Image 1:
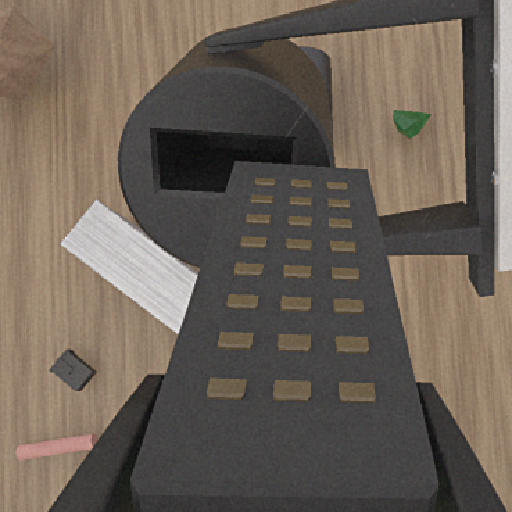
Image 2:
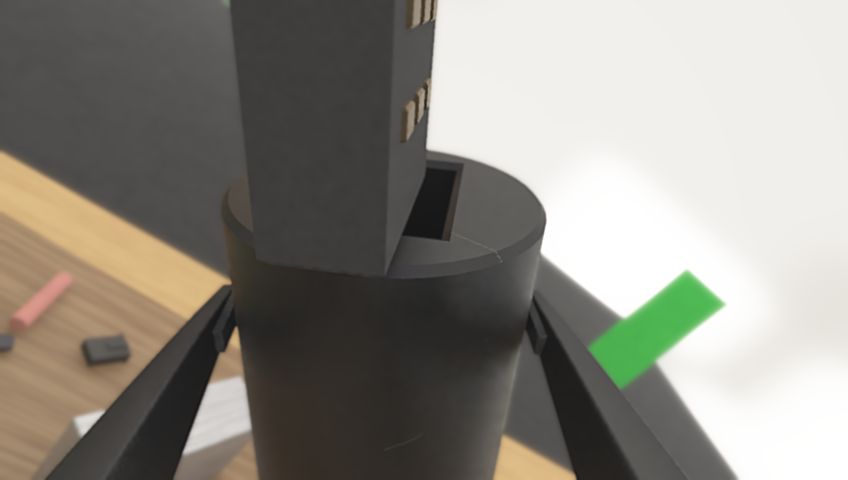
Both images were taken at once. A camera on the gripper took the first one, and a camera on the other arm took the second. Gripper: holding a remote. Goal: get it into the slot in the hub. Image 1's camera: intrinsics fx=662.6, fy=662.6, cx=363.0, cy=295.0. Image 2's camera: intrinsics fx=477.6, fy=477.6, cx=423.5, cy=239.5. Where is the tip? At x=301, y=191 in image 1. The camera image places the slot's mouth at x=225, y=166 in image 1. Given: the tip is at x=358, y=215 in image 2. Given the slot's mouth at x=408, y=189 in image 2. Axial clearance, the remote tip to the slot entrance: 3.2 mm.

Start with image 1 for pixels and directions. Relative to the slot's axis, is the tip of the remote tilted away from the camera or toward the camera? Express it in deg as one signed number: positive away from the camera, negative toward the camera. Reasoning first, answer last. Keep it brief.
If it were straight, the remote would be seen about 20° from end-on
It's seen about 20° from end-on
Its back end leans 20 - 20 = 0°
Answer: 0
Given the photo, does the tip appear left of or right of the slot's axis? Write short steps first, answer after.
Tip at x=301, y=191, slot at x=225, y=166
Gap along the axis ≈ 3.2 mm
Pushed straight in, it lands at x=301, y=187
Its miss has a component of 78.5 px right
Scale that way ≈ 3.66 px/mm
Offset = 78.5 / 3.66 = 21.4 mm
Answer: Right
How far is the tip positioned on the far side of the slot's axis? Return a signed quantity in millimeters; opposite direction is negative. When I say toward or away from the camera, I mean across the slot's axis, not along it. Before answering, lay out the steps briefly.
Image 1: tip at x=301, y=191, slot at x=225, y=166
Image 2: tip at x=358, y=215, slot at x=408, y=189
Let g be the gap along the axis, d the offset away from image 1's camera, and s the offset to the right in image 1
s ≈ 21.4 mm
In image 1 it looks -1.5 mm out along the axis: 0.33 g + 0.93 d - 0.16 s = -1.5
In image 2 it looks -4.4 mm out along the axis: 0.93 g + 0.11 d - 0.35 s = -4.4
Solving: g = 3.2 mm, d = 0.9 mm
Answer: 0.9
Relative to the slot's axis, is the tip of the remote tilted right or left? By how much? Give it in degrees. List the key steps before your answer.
Tip at x=301, y=191
50 mm back along its center line: x=297, y=273
If it were straight, that would be at x=297, y=273
The difference has a component of 0.0 px left
At about 4.76 px/mm, that's 0.0 / 4.76 = 0.0 mm
Its back end leans asin(0.0 / 50) = 0° that way
Answer: 0°
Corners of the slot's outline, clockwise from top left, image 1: x=155, y=132, x=292, y=142, x=290, y=198, x=159, y=191
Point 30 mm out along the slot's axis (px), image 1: x=210, y=207
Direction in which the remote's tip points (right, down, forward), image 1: [-0.07, -0.48, 0.87]
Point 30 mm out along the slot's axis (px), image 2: x=418, y=17
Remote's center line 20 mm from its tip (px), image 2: x=359, y=76
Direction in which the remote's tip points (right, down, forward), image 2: [-0.07, 0.89, 0.46]
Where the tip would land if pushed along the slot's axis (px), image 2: x=358, y=234
